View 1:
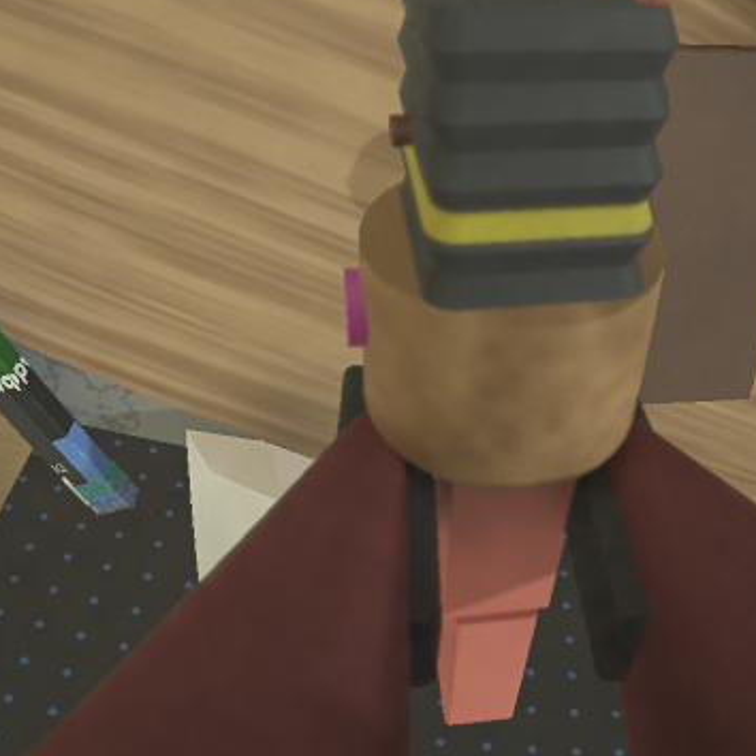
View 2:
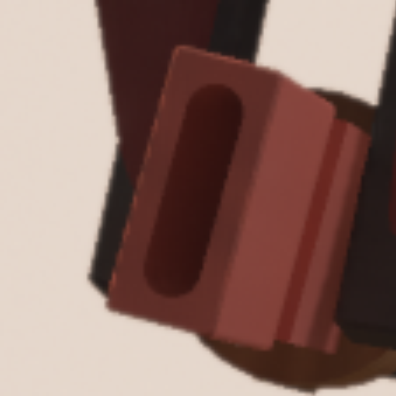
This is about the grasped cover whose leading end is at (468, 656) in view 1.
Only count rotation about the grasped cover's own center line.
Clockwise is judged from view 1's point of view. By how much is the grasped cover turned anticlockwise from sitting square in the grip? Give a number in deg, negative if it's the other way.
5

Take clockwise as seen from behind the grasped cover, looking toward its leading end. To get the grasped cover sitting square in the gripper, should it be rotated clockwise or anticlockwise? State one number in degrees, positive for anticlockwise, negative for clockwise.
-5

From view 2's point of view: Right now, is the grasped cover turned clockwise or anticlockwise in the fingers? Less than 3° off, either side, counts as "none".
clockwise

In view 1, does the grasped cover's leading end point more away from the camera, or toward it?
away

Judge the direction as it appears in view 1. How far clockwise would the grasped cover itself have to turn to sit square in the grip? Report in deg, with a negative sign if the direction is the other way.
5
